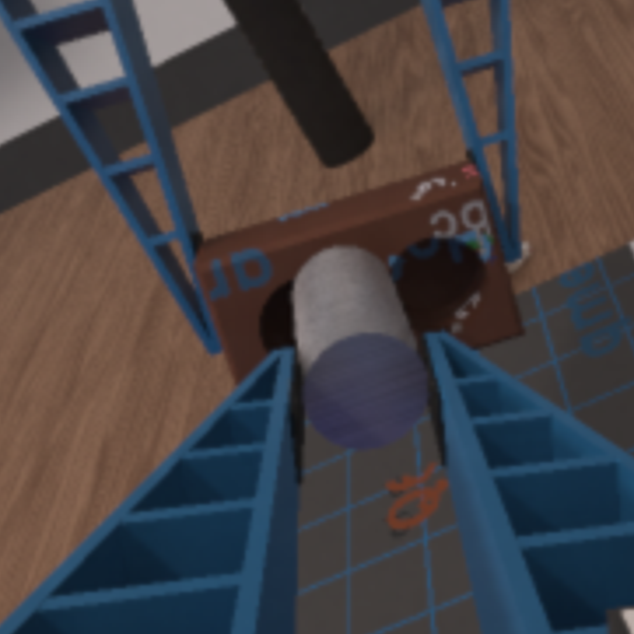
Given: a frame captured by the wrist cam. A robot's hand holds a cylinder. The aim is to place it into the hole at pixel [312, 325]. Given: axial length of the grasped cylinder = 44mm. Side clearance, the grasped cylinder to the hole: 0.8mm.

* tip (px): (343, 294)
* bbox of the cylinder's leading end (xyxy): [293, 246, 392, 341]
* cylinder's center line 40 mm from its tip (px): (364, 382)
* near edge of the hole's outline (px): (309, 275)
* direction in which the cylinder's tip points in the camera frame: [-0.17, -0.24, 0.96]
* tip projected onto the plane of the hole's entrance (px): (342, 284)
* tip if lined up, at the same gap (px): (312, 336)
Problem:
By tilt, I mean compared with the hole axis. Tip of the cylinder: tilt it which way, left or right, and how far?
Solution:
3° to the right
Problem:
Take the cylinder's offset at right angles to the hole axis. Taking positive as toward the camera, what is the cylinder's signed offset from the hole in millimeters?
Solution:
+8.2 mm
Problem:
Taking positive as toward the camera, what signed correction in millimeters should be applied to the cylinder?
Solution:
-8.2 mm
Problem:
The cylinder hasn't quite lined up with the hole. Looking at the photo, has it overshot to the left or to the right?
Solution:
It has overshot to the right.
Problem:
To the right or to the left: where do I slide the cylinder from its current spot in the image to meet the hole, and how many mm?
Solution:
To the left, 6.4 mm
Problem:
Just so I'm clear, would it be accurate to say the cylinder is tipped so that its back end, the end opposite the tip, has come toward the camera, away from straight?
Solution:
No
